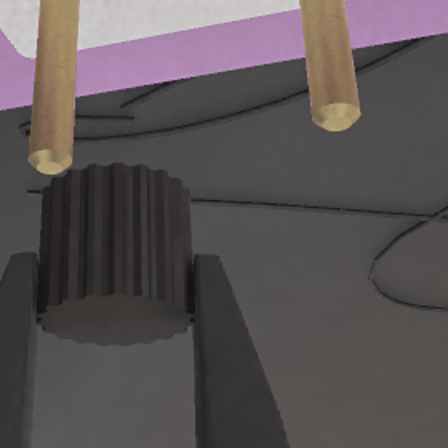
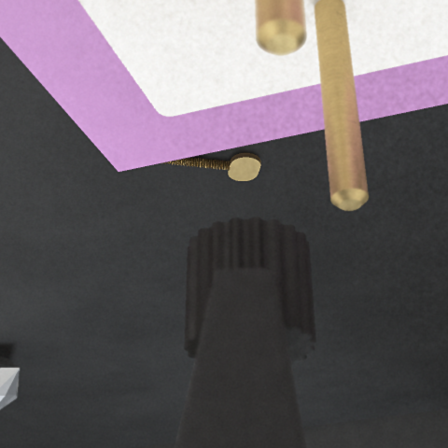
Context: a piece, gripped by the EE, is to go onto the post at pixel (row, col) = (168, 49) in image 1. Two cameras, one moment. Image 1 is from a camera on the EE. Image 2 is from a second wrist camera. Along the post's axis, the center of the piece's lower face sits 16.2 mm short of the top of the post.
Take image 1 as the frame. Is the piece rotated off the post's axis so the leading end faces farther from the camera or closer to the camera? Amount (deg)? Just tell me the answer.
0°
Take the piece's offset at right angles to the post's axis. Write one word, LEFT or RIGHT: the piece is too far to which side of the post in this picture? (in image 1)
RIGHT
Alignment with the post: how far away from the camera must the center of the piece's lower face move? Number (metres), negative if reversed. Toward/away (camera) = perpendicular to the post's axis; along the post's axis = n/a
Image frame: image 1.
0.0221
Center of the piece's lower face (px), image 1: [116, 197]
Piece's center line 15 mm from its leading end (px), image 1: [115, 293]
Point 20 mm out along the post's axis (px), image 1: [43, 274]
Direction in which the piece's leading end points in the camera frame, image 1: [-0.01, -0.85, 0.52]
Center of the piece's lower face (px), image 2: [248, 248]
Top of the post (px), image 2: [350, 204]
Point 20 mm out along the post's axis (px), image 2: [359, 293]
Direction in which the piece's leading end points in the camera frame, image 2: [-0.03, -0.83, 0.56]
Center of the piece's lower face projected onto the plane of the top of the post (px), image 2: [247, 173]
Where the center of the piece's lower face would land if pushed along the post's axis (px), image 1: [117, 105]
